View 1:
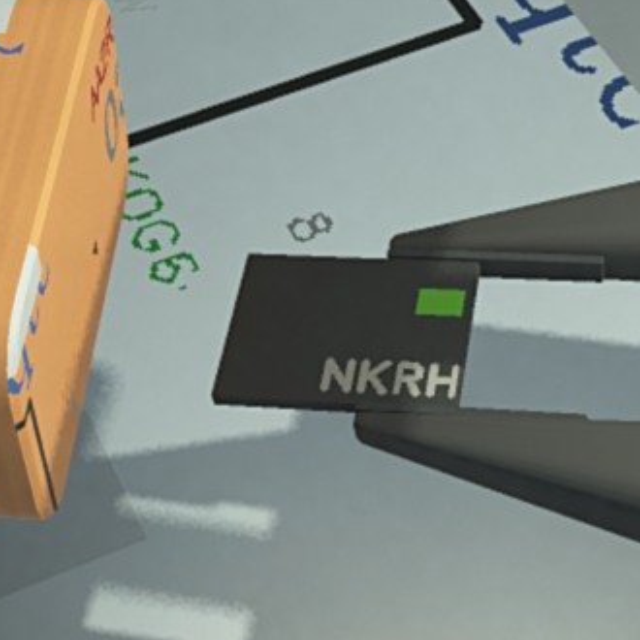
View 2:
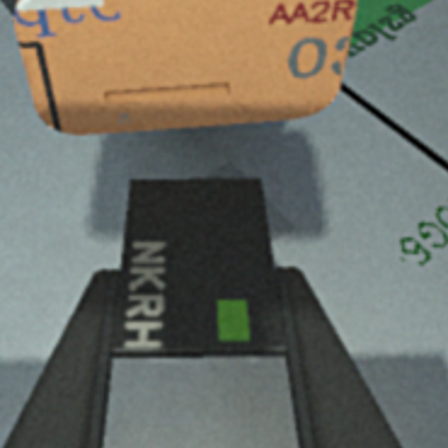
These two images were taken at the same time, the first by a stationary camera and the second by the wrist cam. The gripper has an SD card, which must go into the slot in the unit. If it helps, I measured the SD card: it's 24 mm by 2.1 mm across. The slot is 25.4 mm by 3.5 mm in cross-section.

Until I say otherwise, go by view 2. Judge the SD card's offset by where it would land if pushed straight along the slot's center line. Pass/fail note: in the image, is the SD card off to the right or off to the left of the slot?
Off to the right

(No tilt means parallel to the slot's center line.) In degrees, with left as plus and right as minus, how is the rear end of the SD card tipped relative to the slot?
+4°

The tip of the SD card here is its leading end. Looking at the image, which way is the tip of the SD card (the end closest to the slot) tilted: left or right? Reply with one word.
right

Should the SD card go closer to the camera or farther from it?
Closer

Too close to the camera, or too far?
Too far.

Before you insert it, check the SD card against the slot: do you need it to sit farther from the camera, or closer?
Closer

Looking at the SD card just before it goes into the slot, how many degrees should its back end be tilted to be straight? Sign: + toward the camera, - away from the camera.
-9°
